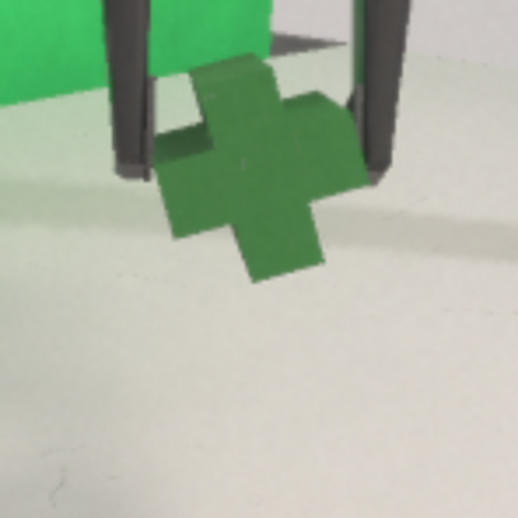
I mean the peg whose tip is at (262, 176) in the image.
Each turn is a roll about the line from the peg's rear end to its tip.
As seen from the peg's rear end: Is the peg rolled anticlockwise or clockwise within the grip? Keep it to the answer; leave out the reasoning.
clockwise
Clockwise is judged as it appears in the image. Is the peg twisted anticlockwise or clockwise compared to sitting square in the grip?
anticlockwise
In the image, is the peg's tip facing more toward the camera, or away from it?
toward
